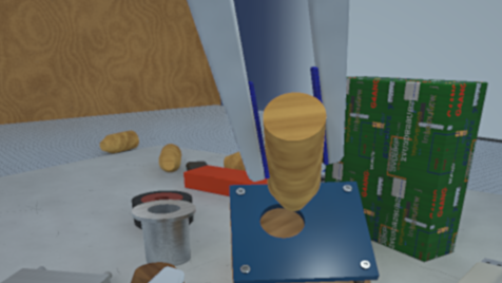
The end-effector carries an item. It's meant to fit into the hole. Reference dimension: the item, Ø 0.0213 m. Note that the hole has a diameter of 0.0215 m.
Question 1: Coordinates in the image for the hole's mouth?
(282, 220)
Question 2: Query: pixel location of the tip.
(293, 200)
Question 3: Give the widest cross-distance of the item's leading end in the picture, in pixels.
25
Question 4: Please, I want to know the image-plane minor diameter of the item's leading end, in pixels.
21
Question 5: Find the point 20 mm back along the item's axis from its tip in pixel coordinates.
(293, 170)
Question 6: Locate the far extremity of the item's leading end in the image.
(294, 190)
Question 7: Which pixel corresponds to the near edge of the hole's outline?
(280, 237)
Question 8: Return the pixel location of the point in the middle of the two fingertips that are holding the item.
(295, 170)
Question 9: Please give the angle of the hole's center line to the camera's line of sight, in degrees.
42
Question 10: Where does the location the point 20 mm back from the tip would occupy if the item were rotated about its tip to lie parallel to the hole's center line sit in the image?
(298, 164)
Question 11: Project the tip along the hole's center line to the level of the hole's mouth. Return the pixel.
(289, 230)
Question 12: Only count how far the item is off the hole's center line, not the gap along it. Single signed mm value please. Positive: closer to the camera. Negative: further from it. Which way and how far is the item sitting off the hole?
5.9
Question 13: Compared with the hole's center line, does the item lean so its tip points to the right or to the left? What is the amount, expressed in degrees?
4° right
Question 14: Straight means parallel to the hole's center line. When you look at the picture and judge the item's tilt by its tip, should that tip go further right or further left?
The tip should go further left.
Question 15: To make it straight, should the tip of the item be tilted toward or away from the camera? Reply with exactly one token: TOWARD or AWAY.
TOWARD
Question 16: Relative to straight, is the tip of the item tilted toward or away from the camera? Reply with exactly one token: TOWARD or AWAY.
AWAY
